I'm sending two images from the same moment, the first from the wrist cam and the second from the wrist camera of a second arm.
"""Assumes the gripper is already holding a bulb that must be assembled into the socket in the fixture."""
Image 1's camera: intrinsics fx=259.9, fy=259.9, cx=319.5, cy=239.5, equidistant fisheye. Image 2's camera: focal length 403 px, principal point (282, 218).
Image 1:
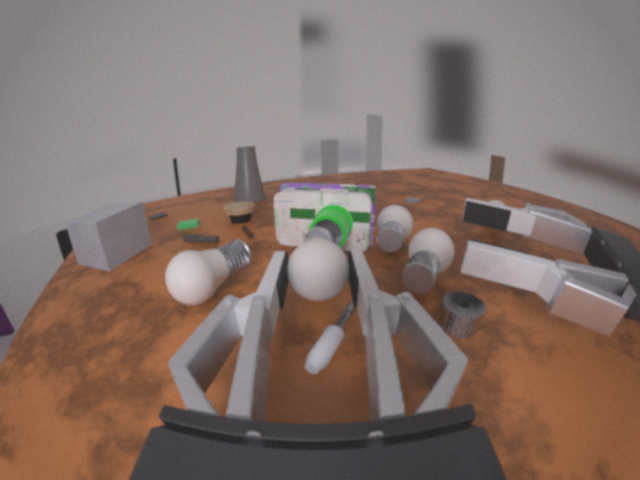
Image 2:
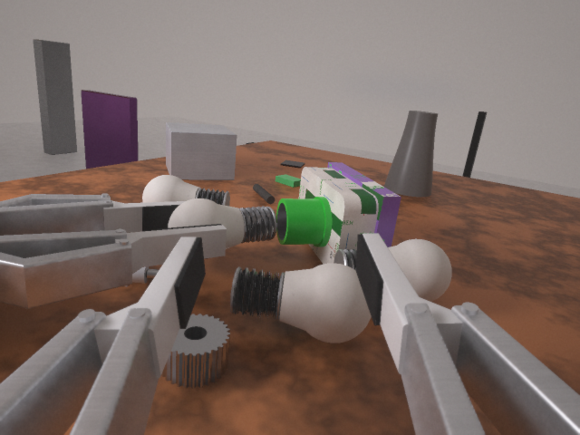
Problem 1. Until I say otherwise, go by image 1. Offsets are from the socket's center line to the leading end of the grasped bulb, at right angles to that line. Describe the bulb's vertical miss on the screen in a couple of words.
Too far down

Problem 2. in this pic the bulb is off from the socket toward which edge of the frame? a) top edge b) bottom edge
b

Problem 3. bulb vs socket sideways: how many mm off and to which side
5 mm, left
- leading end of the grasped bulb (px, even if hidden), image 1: (318, 240)
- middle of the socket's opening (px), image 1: (326, 234)
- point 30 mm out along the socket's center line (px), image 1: (318, 247)
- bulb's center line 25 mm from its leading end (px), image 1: (318, 252)
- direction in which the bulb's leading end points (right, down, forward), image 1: [0.00, -0.37, 0.93]
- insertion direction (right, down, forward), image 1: [0.25, -0.37, 0.89]
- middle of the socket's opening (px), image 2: (281, 221)
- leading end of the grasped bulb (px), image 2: (269, 223)
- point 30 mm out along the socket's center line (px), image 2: (240, 221)
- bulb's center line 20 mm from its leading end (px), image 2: (244, 225)
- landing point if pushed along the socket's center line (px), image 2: (279, 223)
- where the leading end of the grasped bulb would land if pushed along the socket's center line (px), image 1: (321, 237)

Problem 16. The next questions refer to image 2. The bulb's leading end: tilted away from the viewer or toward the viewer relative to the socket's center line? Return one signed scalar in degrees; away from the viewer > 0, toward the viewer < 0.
+13.6

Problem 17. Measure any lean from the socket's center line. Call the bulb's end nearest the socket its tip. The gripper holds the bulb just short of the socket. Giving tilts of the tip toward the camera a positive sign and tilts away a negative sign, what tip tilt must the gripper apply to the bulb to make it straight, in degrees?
+13.6°
